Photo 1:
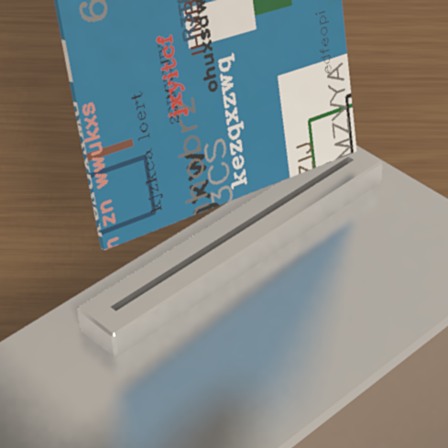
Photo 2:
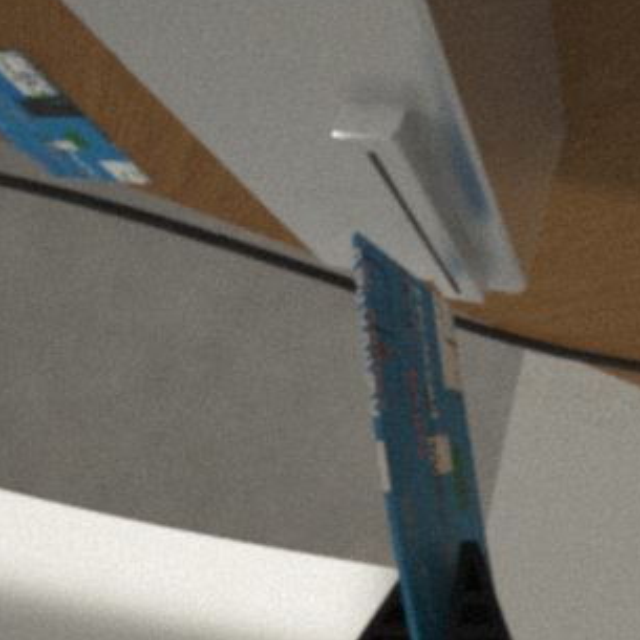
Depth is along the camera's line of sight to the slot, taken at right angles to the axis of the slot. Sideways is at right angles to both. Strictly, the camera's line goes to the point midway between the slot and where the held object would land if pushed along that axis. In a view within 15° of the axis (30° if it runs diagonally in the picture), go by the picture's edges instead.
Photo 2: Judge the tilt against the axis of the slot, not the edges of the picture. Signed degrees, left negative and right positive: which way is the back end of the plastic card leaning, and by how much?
+21.7°
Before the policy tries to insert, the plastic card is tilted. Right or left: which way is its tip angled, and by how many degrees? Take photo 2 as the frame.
Left, 21.7 degrees
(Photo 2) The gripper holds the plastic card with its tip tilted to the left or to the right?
The tip is tilted to the left.
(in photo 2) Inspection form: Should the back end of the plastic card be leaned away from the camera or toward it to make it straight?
The back end should be leaned 1.9° toward the camera.
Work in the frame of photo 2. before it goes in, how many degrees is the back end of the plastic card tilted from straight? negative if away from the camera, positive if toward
-1.9°
